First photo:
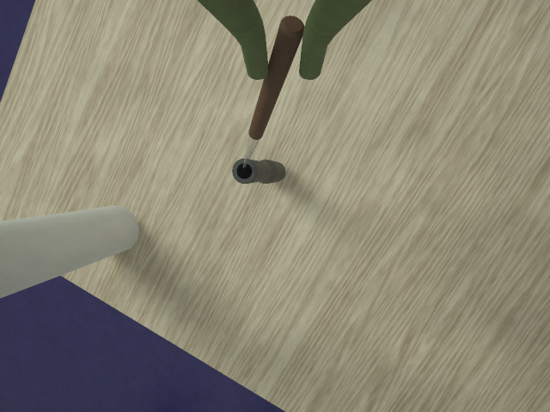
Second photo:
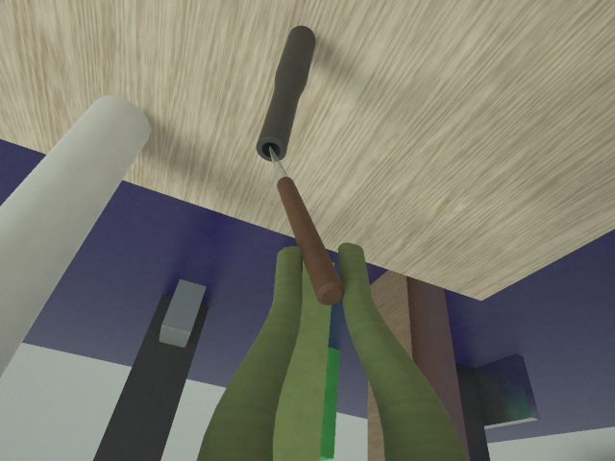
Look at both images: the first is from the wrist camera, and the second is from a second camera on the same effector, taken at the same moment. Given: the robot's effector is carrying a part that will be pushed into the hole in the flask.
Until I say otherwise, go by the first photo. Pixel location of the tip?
(243, 167)
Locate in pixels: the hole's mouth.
(244, 171)
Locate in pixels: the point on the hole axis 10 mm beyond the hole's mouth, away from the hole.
(240, 171)
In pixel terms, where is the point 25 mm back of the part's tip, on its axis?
(249, 152)
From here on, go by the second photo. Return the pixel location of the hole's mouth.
(271, 150)
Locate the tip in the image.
(270, 147)
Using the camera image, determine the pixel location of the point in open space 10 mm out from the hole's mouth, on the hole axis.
(267, 163)
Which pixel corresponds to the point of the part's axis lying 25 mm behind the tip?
(276, 164)
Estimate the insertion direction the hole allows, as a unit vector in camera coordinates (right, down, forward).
[0.11, -0.77, 0.63]
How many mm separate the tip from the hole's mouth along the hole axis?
0.6 mm
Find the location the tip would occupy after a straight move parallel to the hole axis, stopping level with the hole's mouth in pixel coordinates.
(270, 146)
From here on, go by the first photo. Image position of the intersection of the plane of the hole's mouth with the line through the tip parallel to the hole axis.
(244, 167)
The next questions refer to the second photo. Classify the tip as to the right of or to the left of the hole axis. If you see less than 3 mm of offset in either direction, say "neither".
neither
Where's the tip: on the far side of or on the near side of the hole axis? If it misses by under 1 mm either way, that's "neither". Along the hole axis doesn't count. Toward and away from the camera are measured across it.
near side
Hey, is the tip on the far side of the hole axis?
no
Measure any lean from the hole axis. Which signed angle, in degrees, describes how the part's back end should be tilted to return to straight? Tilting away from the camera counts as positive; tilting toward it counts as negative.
+25°
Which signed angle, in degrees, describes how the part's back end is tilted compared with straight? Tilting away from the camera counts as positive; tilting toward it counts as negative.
-25°
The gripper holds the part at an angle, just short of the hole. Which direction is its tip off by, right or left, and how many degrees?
Left, 11 degrees
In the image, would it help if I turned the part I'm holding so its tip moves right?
Yes
